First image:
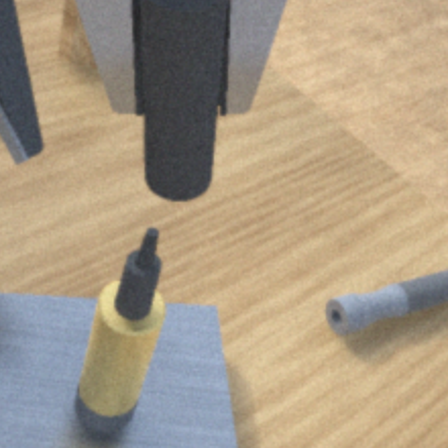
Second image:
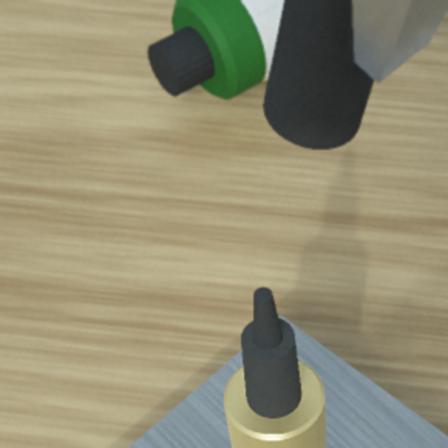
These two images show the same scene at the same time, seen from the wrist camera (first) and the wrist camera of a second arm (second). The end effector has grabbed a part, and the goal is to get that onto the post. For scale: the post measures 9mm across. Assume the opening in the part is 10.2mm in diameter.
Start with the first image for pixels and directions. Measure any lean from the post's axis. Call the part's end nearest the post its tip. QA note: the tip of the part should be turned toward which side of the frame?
Left

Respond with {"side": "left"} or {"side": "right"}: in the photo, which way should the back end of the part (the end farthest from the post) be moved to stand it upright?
{"side": "right"}

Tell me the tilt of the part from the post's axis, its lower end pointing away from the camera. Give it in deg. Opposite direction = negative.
9

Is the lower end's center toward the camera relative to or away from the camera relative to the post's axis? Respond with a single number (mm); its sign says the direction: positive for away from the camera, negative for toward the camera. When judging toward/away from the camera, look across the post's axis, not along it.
-10
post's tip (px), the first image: [152, 231]
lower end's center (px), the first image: [178, 176]
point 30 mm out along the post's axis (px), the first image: [182, 124]
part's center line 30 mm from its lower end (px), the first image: [182, 47]
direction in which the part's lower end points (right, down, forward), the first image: [-0.02, 0.64, 0.76]
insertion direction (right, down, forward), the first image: [-0.21, 0.72, 0.67]
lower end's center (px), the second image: [311, 114]
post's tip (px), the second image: [263, 294]
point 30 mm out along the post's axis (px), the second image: [245, 132]
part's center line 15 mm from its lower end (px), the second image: [336, 16]
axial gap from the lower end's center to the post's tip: 26 mm
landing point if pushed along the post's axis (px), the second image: [317, 255]
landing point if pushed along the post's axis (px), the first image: [151, 269]

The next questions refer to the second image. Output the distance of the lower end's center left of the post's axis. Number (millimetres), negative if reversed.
-8

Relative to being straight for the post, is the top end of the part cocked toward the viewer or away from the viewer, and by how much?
Toward the viewer, 4°
